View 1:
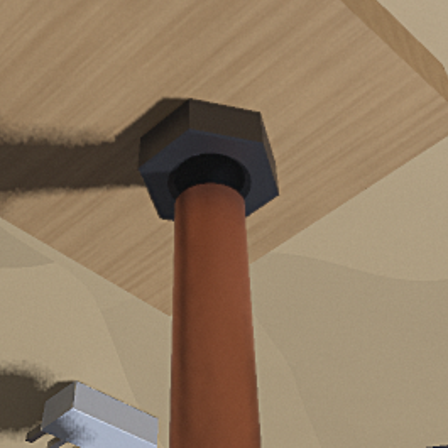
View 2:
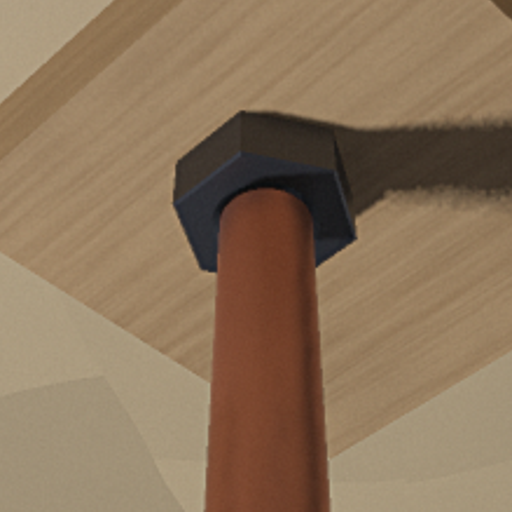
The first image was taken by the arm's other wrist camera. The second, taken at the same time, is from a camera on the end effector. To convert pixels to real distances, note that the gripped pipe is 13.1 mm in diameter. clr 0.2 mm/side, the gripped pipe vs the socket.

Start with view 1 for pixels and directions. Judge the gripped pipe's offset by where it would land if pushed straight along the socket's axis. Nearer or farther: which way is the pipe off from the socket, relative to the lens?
Farther

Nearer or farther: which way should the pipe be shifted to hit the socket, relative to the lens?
Nearer

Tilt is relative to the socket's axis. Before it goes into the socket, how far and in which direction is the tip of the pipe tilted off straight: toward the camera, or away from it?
4° toward the camera

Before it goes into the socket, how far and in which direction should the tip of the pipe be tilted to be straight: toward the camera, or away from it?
4° away from the camera

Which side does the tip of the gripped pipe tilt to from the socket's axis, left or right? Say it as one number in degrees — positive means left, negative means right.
0

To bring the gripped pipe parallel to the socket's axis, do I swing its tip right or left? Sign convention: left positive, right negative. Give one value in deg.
0
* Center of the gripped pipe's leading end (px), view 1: x=209, y=206
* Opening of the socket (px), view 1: x=209, y=183
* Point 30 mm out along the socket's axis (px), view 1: x=211, y=323
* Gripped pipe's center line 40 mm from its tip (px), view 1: x=214, y=426
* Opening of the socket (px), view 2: x=266, y=223
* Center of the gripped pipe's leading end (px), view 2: x=266, y=225
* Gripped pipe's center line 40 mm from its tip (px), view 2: x=267, y=490
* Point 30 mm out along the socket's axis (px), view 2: x=268, y=411
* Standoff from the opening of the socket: 3 mm
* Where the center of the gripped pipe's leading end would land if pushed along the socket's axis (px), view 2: x=266, y=209
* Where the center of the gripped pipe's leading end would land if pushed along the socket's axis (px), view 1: x=209, y=194
